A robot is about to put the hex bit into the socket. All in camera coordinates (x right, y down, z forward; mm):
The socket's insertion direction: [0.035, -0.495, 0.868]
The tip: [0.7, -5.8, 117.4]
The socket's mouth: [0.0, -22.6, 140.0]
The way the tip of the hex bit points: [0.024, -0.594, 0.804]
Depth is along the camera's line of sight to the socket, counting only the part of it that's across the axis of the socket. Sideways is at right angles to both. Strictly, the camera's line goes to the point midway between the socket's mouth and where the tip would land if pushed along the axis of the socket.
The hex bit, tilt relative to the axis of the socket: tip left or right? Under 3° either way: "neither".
neither

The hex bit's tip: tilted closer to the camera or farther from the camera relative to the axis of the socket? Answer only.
Closer

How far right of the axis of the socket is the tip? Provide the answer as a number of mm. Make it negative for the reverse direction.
+2.0

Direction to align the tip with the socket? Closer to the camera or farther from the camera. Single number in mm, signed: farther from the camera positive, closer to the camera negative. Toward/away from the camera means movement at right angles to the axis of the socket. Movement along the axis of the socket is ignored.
-3.2
